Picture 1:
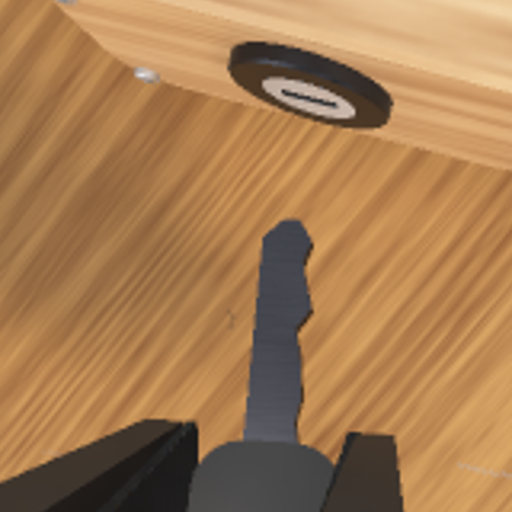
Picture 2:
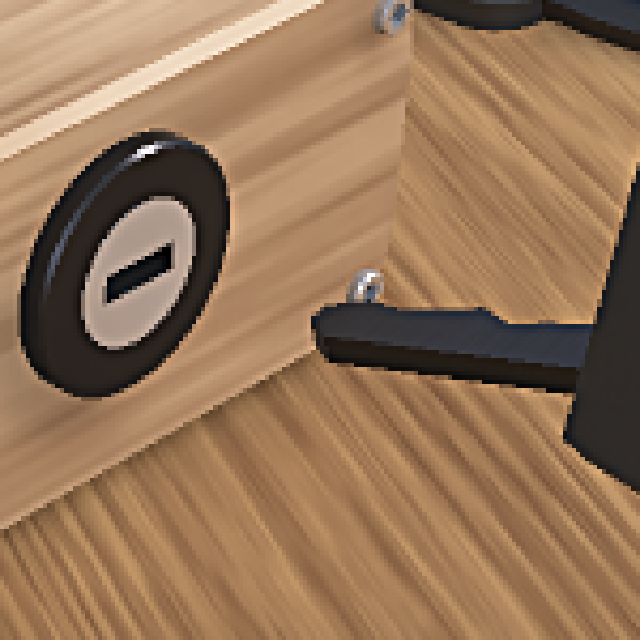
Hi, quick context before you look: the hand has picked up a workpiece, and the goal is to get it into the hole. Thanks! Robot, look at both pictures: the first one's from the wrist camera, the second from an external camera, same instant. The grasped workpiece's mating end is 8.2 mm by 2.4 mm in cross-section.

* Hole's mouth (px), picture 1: (309, 99)
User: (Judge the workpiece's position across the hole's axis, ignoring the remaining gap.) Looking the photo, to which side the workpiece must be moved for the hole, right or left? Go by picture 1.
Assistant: Left
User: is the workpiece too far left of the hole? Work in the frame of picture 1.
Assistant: no
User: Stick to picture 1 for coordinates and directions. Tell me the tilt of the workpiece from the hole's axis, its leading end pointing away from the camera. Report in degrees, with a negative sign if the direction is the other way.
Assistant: +16.0
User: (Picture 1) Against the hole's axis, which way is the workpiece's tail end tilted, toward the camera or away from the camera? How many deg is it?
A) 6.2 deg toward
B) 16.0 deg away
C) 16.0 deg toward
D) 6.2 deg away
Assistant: C
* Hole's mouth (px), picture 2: (139, 273)
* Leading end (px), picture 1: (293, 222)
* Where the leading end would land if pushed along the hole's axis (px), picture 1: (320, 97)
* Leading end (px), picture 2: (319, 324)
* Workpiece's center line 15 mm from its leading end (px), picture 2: (480, 344)
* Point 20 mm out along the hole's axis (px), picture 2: (314, 364)
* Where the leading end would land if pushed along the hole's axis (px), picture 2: (156, 241)
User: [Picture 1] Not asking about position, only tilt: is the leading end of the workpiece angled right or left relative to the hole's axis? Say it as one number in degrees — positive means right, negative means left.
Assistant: -6.4
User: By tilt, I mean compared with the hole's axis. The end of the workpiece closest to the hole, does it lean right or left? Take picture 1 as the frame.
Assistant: It leans left.
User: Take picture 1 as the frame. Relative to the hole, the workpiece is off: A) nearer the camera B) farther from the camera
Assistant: A
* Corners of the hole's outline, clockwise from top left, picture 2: (105, 277), (173, 241), (172, 268), (104, 305)
